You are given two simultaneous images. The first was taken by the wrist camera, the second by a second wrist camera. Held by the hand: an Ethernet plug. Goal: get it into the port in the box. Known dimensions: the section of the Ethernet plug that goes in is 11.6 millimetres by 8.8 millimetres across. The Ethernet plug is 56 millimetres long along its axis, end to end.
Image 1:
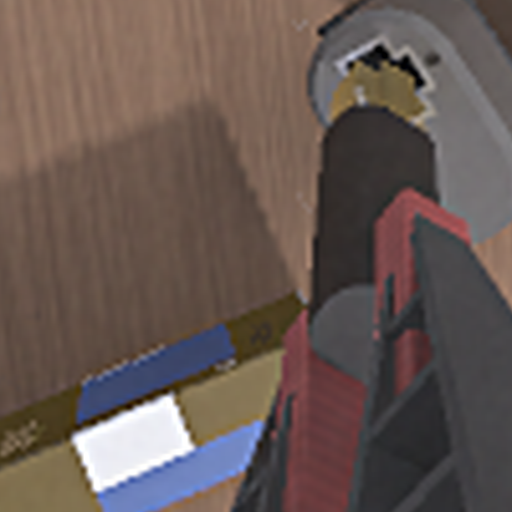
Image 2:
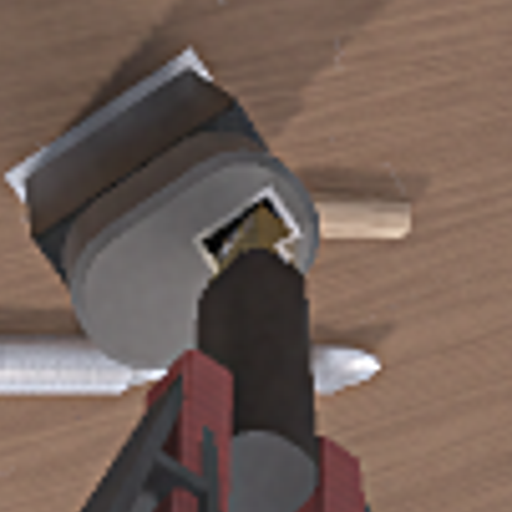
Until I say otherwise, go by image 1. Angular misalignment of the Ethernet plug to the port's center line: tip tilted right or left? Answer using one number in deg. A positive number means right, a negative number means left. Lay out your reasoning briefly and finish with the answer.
Tip at [378, 96]
30 mm back along its center line: [378, 208]
If it were straight, that would be at [316, 163]
The difference has a component of 58.4 px right
At about 7.83 px/mm, that's 58.4 / 7.83 = 7.5 mm
Its tail end leans asin(7.5 / 30) = 14° that way, so its tip points left
Final answer: -14
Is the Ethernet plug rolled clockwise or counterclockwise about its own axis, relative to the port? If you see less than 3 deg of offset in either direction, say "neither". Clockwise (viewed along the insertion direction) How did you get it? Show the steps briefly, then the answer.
Across its tip, its midline runs from [344, 76] to [411, 116]
Matched to the port, that would run from [354, 67] to [401, 125]
So it's rolled about 20° counterclockwise
Final answer: Counterclockwise
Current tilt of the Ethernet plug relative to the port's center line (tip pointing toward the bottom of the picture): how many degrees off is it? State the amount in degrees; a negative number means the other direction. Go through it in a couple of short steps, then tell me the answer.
Tip at [378, 96]
30 mm back along its center line: [378, 208]
If it were straight, that would be at [316, 163]
The difference has a component of 42.5 px toward the bottom of the picture
At about 7.54 px/mm, that's 42.5 / 7.54 = 5.6 mm
Its tail end leans asin(5.6 / 30) = 11° that way, so its tip points toward the top of the picture
Final answer: -11
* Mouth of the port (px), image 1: [385, 87]
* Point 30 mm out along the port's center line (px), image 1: [327, 151]
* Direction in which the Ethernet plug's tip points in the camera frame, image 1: [0.02, -0.44, 0.90]
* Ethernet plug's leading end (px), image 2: [252, 244]
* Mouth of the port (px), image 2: [247, 236]
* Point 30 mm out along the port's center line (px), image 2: [292, 290]
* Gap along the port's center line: 4.5 mm
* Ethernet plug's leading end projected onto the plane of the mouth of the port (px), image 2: [246, 237]
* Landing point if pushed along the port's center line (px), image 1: [386, 88]
